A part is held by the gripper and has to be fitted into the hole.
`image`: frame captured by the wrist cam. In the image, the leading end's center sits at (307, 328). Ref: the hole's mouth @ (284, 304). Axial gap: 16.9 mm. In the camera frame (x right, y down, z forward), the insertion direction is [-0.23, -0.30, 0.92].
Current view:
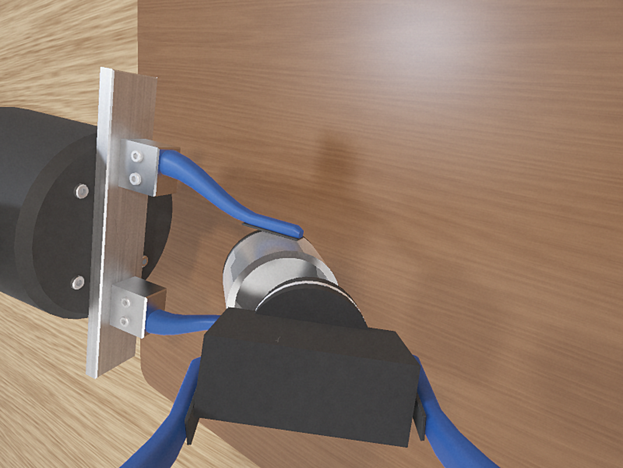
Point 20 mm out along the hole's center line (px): (298, 339)
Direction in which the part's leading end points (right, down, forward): [0.00, -0.05, 1.00]
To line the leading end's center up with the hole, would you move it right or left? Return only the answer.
Left
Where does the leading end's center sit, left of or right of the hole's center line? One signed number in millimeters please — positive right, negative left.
+3.4
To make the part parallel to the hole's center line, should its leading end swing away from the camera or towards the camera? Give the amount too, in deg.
Towards, 19 degrees
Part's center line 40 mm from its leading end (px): (306, 383)
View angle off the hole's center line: 28 degrees
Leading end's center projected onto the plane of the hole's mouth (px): (295, 300)
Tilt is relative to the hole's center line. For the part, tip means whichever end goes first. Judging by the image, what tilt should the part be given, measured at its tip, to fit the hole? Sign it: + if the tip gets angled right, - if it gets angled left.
-7°
